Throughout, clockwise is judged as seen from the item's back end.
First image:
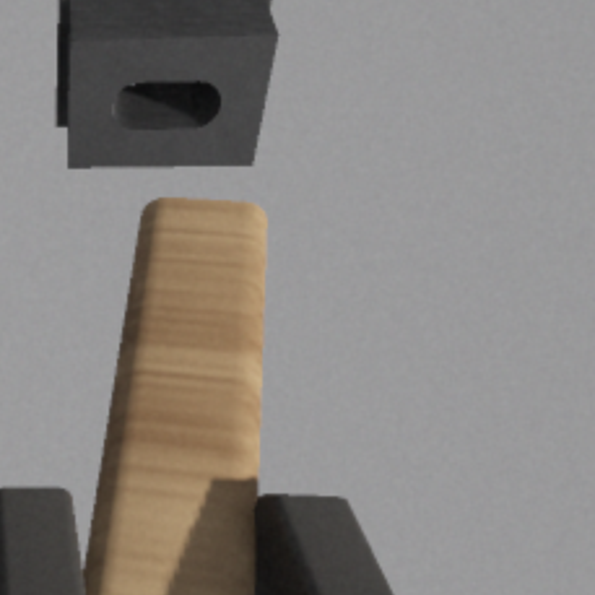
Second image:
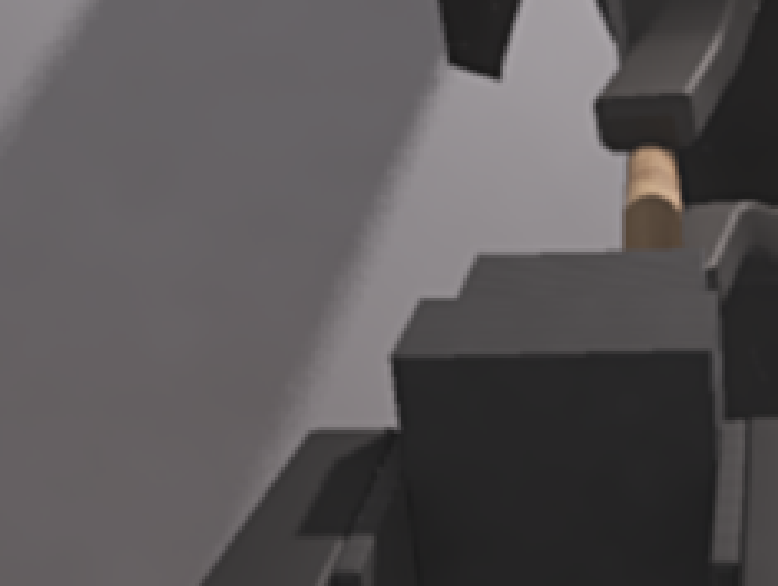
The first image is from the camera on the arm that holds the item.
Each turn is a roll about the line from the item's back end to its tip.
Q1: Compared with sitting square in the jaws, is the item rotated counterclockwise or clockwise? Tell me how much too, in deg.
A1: 7° counterclockwise
